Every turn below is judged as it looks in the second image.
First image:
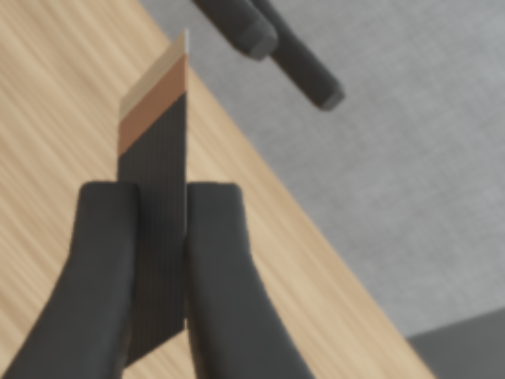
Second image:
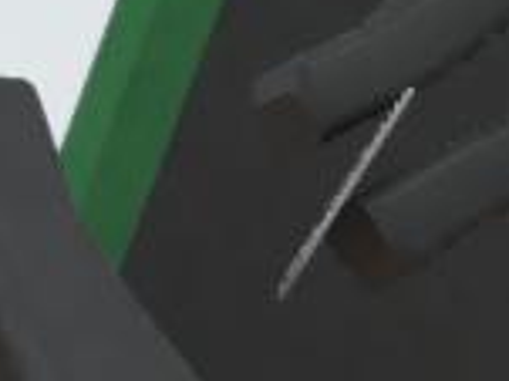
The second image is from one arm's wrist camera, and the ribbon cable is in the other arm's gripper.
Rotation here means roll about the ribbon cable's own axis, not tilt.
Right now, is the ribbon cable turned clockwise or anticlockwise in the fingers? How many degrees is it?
30° anticlockwise
